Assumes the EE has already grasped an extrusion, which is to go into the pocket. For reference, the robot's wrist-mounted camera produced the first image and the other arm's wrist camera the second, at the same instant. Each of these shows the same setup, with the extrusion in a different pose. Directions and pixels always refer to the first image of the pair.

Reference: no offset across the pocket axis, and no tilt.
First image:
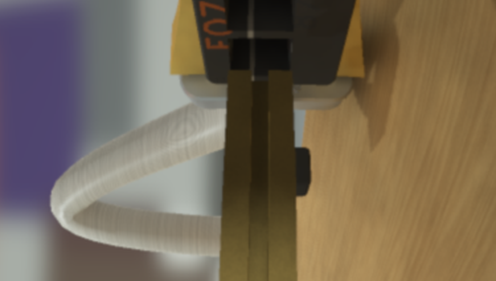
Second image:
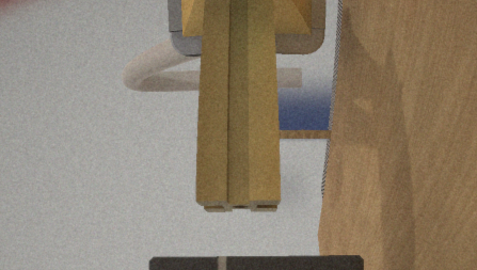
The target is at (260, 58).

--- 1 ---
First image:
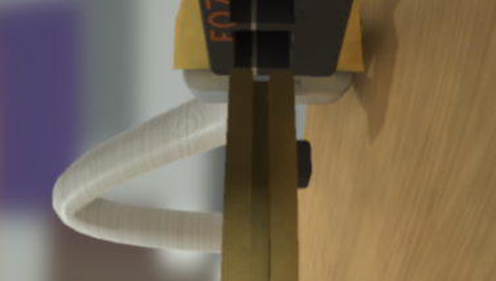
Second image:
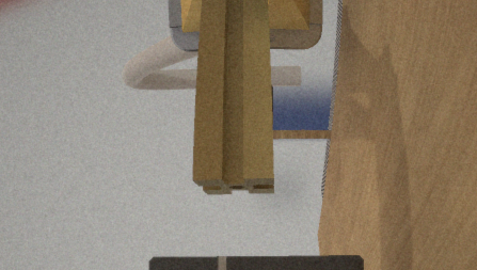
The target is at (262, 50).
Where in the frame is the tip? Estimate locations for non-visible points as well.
(259, 88)
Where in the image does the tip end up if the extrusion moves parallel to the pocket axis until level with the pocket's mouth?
(260, 45)

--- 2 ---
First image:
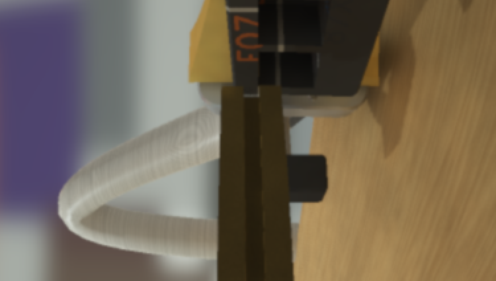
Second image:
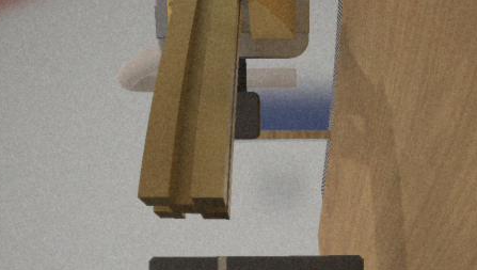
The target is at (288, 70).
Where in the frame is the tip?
(251, 104)
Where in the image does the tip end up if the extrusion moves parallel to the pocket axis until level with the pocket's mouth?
(252, 78)

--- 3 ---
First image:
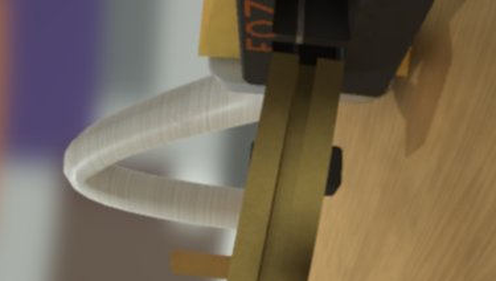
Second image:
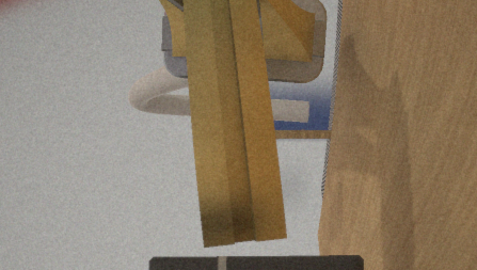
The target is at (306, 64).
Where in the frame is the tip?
(308, 72)
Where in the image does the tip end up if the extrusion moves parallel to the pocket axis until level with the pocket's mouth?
(309, 60)
